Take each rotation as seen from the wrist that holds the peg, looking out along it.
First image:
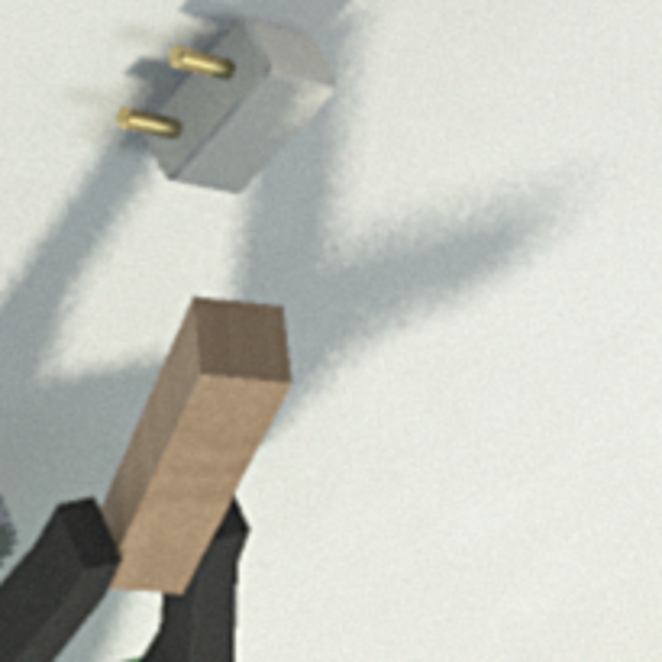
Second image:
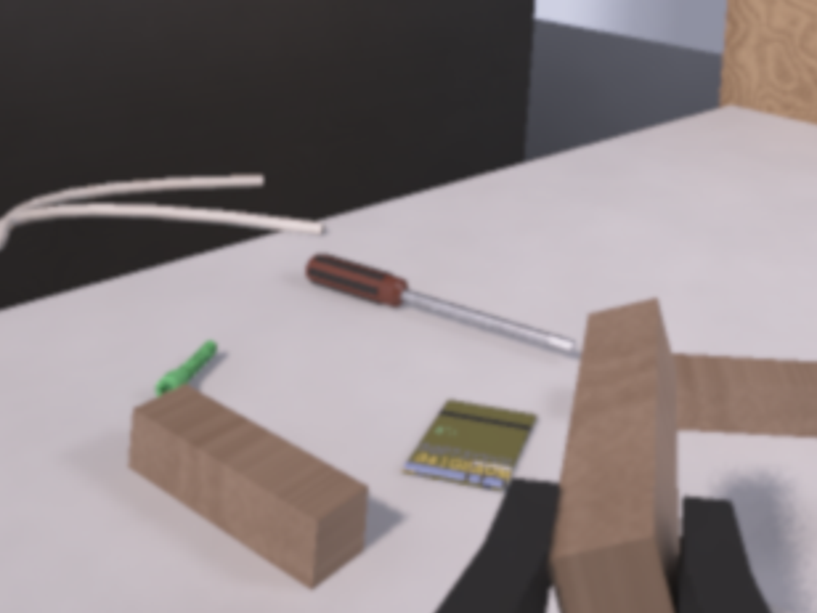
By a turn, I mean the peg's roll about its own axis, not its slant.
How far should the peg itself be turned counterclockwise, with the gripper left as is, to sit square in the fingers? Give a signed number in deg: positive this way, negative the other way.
-18.6
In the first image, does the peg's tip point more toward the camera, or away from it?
toward
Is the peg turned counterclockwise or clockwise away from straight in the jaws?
counterclockwise
